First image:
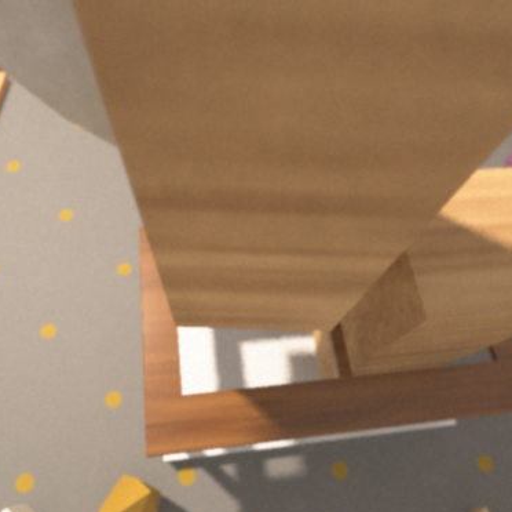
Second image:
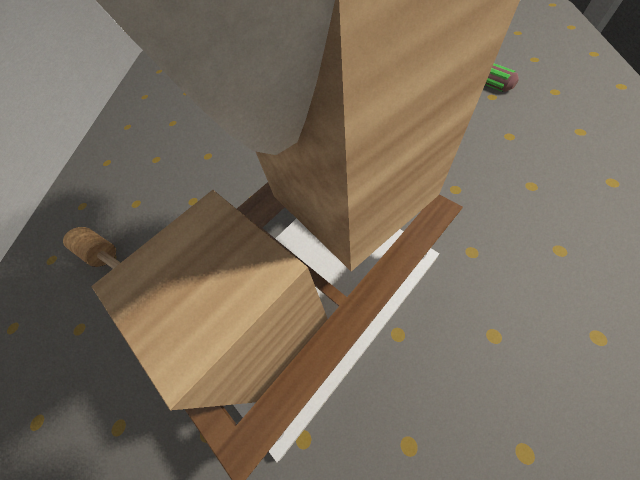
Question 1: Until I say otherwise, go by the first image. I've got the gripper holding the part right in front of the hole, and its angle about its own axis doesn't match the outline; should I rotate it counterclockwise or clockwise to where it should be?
Rotate it 7° counterclockwise.
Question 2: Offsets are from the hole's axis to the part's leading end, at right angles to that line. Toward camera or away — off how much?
6 mm away from the camera.
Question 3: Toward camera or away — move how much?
6 mm toward the camera.
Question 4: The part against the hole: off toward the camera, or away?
away
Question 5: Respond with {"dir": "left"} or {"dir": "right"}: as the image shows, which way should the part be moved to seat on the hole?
{"dir": "right"}
